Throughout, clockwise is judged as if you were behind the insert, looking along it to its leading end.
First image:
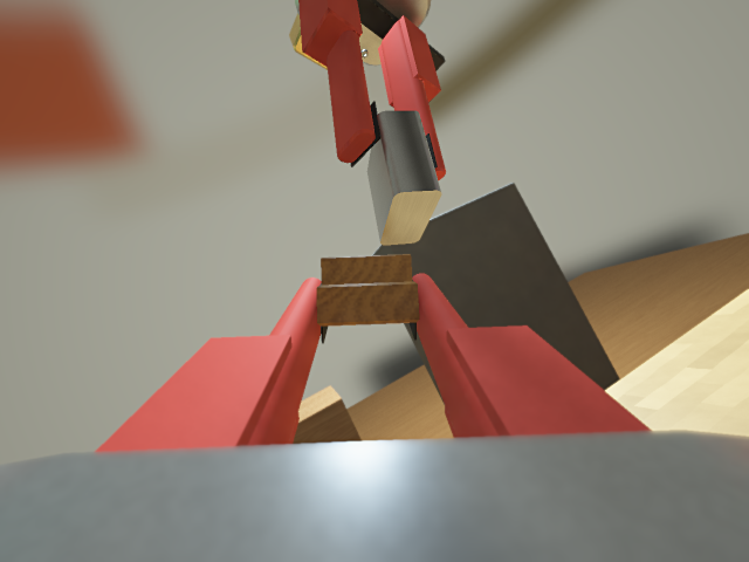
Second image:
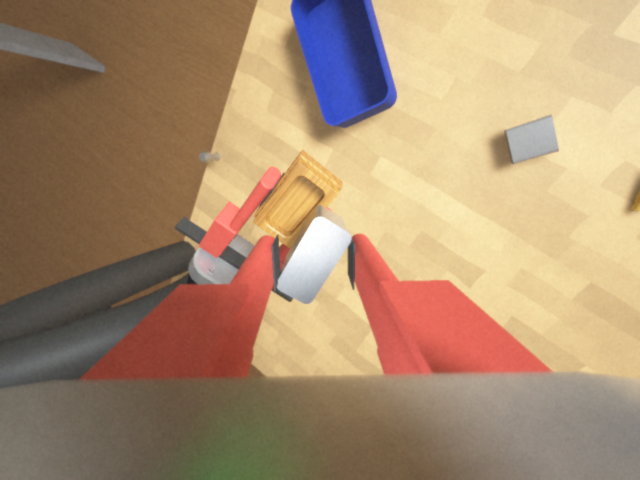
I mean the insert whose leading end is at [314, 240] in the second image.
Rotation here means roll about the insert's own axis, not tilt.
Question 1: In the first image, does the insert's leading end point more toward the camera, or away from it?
toward
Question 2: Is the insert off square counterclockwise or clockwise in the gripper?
clockwise
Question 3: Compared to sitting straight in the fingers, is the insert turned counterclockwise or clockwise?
clockwise
